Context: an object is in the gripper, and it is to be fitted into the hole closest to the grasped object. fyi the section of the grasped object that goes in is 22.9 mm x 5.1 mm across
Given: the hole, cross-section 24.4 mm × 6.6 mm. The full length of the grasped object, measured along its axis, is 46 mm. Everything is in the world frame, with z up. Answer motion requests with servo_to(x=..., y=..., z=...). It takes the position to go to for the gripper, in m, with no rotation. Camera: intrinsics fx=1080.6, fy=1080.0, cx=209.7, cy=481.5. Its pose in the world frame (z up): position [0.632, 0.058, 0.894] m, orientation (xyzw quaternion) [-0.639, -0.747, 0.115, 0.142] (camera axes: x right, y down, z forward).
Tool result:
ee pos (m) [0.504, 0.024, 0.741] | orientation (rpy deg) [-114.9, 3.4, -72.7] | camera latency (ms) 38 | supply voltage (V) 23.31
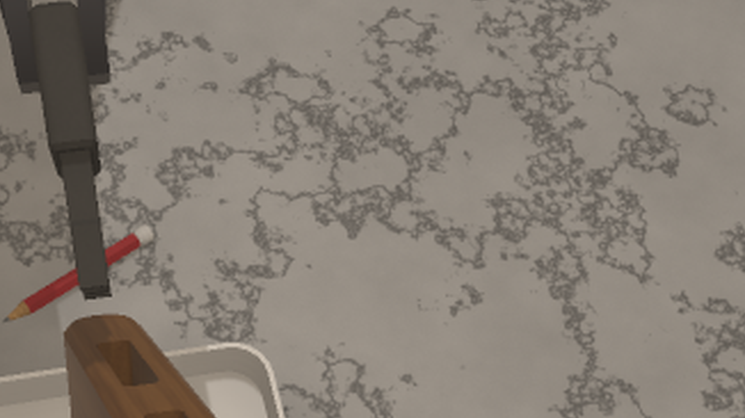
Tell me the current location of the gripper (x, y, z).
[0.504, 0.024, 0.741]
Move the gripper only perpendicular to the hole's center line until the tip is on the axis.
servo_to(x=0.506, y=0.029, z=0.744)
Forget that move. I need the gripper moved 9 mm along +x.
servo_to(x=0.513, y=0.024, z=0.741)
